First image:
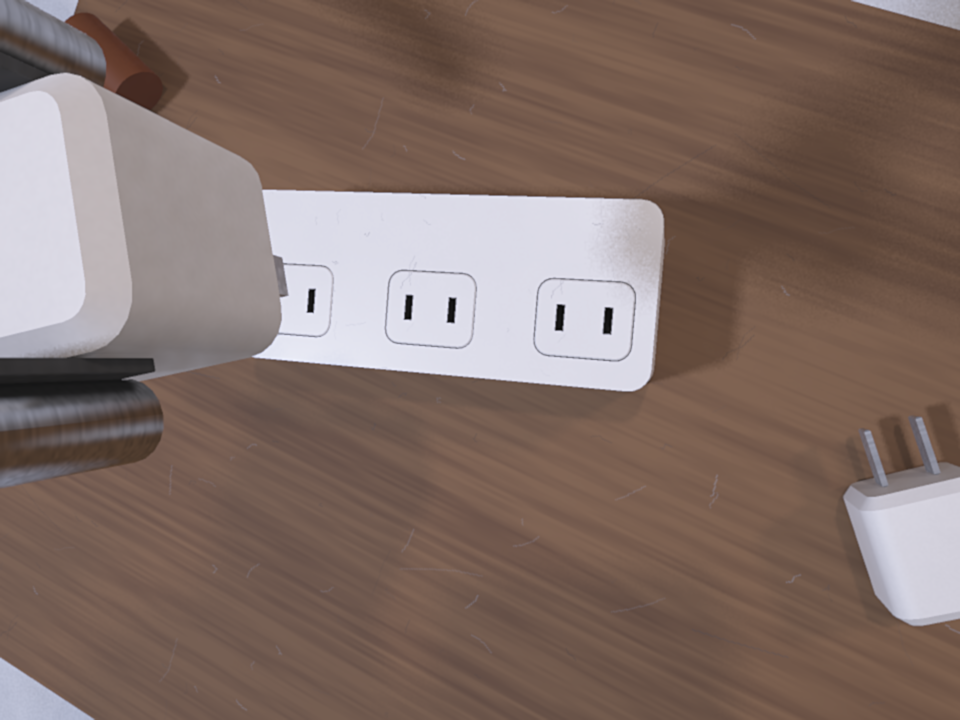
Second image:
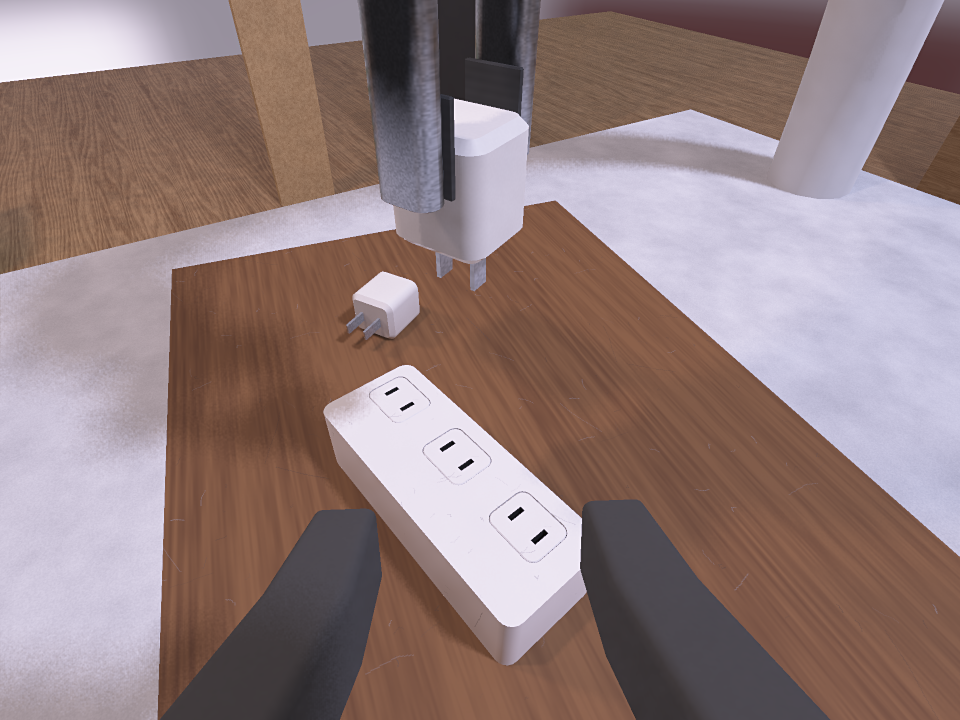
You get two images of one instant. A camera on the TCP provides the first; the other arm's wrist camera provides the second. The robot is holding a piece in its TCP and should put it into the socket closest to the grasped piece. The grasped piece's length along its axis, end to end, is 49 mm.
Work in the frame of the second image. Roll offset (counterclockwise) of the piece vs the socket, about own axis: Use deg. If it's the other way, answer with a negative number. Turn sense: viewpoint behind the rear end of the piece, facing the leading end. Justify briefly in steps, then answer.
Across its leading end, its midline runs from [443, 272] to [480, 287]
Matched to the socket, that would run from [447, 270] to [475, 290]
So it's rolled about 16° counterclockwise
So: +16

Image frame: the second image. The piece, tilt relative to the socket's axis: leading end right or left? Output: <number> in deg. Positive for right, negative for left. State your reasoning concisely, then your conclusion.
Leading end at [461, 279]
30 mm back along its center line: [458, 188]
If it were straight, that would be at [460, 188]
The difference has a component of 1.4 px left
At about 3.64 px/mm, that's 1.4 / 3.64 = 0.4 mm
Its rear end leans asin(0.4 / 30) = 1° that way, so its leading end points right
So: +1

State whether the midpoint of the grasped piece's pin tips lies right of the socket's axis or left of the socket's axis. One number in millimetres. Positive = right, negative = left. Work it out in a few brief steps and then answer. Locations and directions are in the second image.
Leading end at [461, 279], socket at [456, 455]
Gap along the axis ≈ 88.2 mm
Pushed straight in, it lands at [463, 454]
Its miss has a component of 6.6 px right
Scale that way ≈ 2.35 px/mm
Offset = 6.6 / 2.35 = 2.8 mm
So: +2.8

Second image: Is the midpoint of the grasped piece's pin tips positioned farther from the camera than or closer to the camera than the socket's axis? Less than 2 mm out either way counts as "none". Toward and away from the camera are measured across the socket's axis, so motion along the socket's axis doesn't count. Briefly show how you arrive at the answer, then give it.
The second image: leading end at [461, 279], socket at [456, 455]
The first image: leading end at [248, 286], socket at [429, 308]
Let g be the gap along the axis, d the offset away from the second image's camera, and s the offset to the right in the second image
s ≈ 2.8 mm
In the second image it looks 54.0 mm out along the axis: 0.61 g + 0.79 d - 0.01 s = 54.0
In the first image it looks 29.6 mm out along the axis: 0.32 g - 0.82 d + 0.48 s = 29.6
Solving: g = 88.5 mm, d = 0.1 mm
So: none

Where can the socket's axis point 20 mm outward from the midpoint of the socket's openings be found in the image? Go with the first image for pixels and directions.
[404, 303]

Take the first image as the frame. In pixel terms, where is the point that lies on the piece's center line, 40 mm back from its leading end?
[43, 244]

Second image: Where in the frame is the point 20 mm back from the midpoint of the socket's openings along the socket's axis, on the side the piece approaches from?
[455, 424]

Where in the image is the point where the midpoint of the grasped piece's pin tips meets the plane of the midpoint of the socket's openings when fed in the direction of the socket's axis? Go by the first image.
[424, 317]

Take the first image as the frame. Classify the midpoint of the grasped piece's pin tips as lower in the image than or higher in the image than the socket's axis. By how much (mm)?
lower, 2.6 mm

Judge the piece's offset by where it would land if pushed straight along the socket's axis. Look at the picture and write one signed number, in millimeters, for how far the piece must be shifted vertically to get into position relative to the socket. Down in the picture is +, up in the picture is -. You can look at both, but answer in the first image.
-2.6 mm
